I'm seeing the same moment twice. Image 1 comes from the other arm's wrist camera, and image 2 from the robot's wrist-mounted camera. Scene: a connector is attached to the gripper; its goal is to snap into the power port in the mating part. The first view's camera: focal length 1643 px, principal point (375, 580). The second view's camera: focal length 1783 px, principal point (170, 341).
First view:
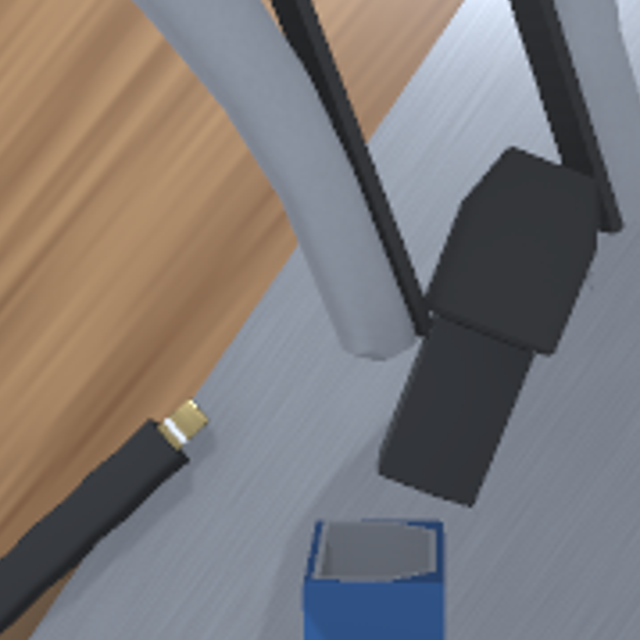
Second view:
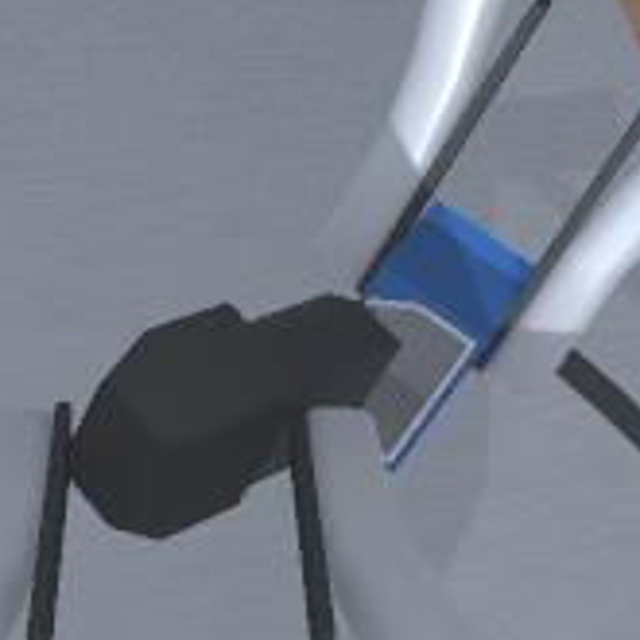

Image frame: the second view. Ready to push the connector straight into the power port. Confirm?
No. Swing the connector's tail end 22.6° right and 2.2° down in the image, pivoting on its tip. Move the connector 3 mm right and 4 mm down in the image. Then push it straight in.
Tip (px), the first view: (423, 481)
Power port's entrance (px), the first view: (377, 549)
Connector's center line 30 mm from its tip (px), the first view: (535, 202)
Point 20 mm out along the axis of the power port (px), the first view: (377, 363)
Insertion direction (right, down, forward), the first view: [0.00, 0.94, 0.35]
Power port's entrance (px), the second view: (386, 373)
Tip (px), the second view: (338, 362)
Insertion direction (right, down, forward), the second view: [0.38, -0.38, 0.84]
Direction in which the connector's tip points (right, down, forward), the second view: [0.71, -0.25, 0.66]
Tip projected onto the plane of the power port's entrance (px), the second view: (360, 334)
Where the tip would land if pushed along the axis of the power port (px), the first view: (422, 557)
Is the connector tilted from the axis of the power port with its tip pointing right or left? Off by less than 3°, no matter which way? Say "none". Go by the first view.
Left
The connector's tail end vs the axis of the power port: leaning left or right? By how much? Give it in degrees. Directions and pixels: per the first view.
Right, 21.0°
